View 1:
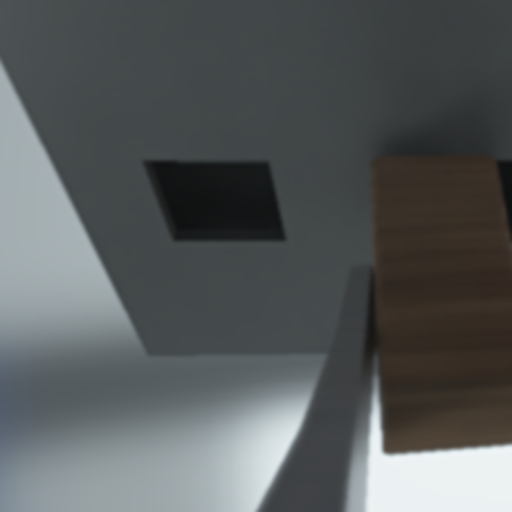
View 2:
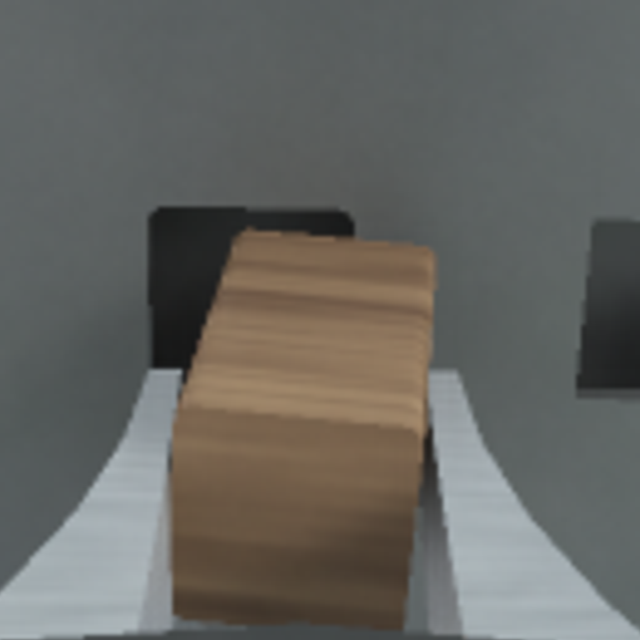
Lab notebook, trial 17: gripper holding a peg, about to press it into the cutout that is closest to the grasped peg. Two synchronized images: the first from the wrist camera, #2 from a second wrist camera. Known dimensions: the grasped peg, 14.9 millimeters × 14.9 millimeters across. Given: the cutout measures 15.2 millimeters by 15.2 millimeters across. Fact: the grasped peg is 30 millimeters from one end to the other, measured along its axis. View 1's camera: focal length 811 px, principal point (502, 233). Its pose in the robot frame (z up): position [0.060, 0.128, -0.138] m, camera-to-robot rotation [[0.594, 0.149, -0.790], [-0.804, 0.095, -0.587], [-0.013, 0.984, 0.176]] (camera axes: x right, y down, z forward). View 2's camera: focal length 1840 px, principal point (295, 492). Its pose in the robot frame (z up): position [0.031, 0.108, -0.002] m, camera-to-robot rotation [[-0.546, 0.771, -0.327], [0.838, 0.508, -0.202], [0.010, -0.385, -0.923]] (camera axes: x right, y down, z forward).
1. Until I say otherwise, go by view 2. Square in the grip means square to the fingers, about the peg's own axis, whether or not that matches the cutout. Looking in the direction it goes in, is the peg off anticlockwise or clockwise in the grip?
clockwise

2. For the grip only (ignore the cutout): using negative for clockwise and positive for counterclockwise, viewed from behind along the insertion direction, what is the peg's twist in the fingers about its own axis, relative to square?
-3°

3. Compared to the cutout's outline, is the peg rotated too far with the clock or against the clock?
with

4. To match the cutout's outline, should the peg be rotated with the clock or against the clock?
against

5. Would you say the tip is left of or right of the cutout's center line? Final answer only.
right

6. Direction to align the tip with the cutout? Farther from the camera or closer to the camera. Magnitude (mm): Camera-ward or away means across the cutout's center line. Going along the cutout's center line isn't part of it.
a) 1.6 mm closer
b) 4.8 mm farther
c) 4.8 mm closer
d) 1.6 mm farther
a

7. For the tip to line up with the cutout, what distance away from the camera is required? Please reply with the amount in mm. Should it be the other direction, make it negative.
-1.6

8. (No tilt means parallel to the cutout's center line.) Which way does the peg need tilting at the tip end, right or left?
Left
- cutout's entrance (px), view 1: (478, 203)
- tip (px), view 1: (431, 199)
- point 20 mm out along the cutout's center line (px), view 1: (484, 336)
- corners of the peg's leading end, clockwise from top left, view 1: (369, 156), (496, 154), (486, 236), (372, 240)
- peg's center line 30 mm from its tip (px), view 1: (455, 417)
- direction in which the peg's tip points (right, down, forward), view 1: [-0.13, -0.75, 0.64]
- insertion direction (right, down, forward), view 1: [-0.05, -0.76, 0.65]
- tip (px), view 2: (328, 331)
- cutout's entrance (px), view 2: (250, 304)
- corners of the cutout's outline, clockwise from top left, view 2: (146, 205), (355, 210), (348, 398), (150, 394)
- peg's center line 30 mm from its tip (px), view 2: (291, 526)
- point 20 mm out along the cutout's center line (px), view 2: (241, 423)
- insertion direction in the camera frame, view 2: [0.01, -0.48, 0.88]
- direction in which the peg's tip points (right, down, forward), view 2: [0.09, -0.47, 0.88]
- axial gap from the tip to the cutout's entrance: 0.8 mm
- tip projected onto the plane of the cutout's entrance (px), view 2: (328, 327)
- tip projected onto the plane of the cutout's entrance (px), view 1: (431, 194)
